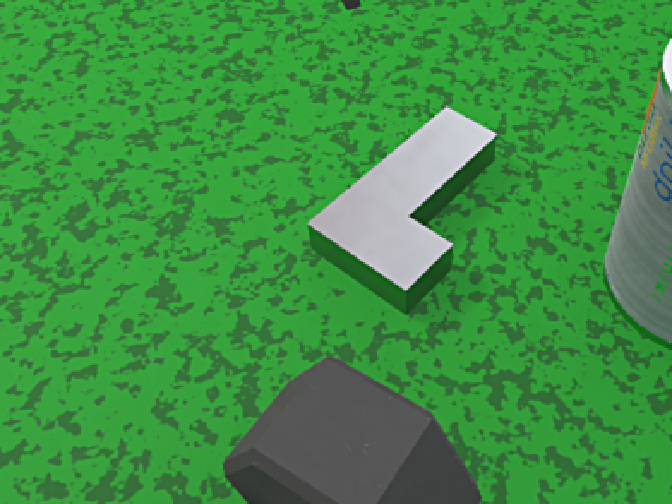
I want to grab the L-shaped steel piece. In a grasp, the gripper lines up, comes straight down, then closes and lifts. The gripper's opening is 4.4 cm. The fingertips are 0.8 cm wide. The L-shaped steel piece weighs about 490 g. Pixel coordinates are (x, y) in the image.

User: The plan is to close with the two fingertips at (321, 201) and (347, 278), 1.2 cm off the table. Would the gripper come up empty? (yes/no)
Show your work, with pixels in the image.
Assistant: Way in: clear.
The fingers overlap it by 0.6 cm from their tips.
They meet a corner or a slope.
That's too steep for friction to hold.
Answer: yes
